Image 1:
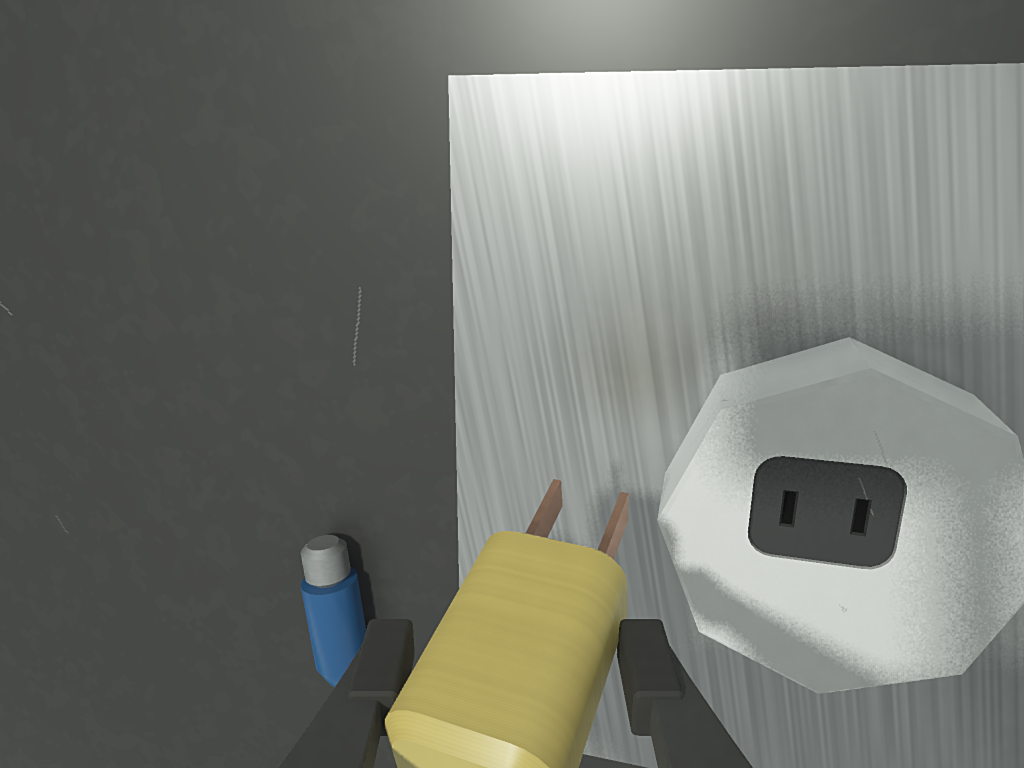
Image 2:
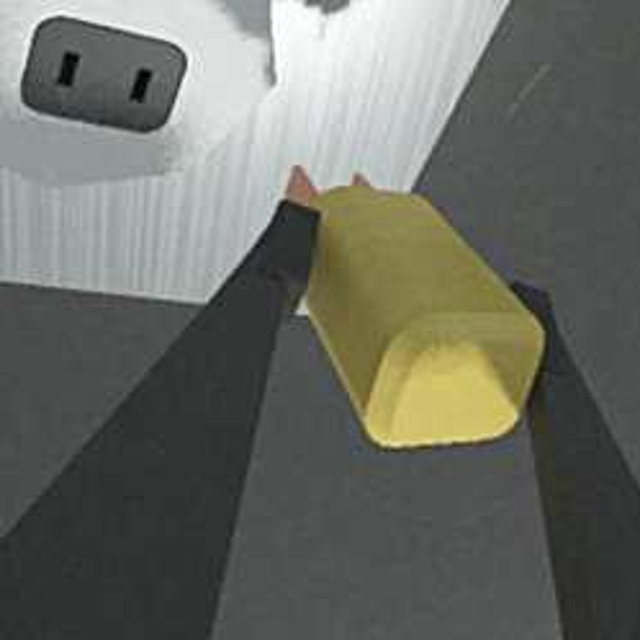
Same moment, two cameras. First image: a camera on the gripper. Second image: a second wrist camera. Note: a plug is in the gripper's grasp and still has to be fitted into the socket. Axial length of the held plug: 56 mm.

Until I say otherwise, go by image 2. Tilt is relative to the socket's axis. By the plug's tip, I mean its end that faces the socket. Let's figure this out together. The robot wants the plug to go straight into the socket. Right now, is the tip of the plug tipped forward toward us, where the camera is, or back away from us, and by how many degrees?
Back away from us, 13 degrees.
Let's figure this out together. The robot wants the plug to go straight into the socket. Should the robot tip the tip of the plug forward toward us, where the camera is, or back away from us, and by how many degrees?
Forward toward us, 13 degrees.
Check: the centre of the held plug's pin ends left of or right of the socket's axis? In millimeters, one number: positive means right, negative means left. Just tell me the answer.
39.5
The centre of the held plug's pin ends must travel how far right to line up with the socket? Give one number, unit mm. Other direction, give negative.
-39.5
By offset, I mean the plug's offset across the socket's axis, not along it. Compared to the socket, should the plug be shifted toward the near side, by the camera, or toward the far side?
Toward the near side, 15.7 mm.
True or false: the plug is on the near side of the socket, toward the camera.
False
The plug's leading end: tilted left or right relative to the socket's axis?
Left
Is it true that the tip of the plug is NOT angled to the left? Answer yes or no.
no
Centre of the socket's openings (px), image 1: (824, 513)
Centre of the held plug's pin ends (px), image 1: (591, 497)
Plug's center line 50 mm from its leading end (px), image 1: (483, 742)
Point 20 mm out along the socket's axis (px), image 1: (840, 569)
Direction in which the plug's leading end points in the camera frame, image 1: [0.36, -0.53, 0.77]
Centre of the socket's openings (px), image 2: (104, 78)
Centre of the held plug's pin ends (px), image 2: (322, 183)
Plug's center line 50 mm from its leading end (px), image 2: (444, 357)
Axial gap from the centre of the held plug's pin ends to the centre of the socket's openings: 13.2 mm
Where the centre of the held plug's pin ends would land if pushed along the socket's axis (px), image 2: (315, 140)
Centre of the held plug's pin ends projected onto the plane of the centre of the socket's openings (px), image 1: (601, 469)
